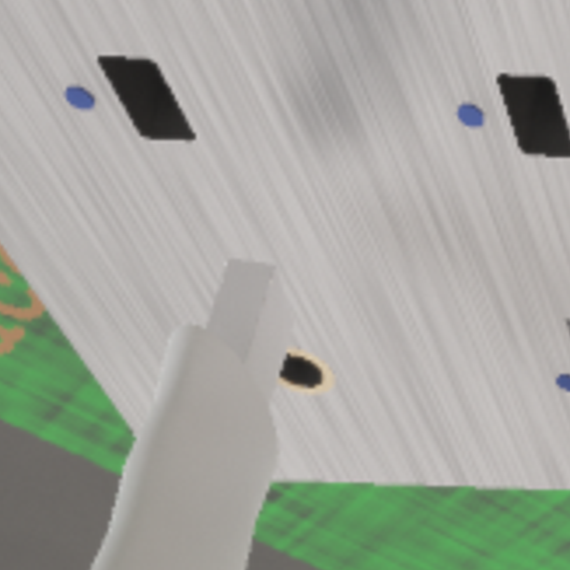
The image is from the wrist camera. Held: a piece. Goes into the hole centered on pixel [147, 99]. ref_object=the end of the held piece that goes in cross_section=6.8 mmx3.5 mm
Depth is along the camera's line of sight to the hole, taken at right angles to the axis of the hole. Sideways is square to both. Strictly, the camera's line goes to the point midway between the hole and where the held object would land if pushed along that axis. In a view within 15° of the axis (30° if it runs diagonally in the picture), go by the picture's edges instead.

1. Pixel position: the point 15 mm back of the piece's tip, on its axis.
(215, 437)

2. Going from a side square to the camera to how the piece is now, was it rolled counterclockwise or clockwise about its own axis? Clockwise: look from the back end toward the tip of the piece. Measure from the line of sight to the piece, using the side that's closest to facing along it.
counterclockwise

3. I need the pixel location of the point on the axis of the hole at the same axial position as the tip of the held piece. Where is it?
(110, 193)

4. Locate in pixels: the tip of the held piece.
(262, 291)

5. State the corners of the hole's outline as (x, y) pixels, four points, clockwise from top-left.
(93, 55), (154, 58), (199, 141), (141, 138)

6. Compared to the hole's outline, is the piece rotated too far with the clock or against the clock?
with

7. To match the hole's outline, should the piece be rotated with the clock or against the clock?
against

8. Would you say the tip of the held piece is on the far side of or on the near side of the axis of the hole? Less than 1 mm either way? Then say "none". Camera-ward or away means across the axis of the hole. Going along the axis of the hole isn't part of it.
far side

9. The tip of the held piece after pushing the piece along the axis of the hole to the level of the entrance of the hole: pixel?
(292, 199)

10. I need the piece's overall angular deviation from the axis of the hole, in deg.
0
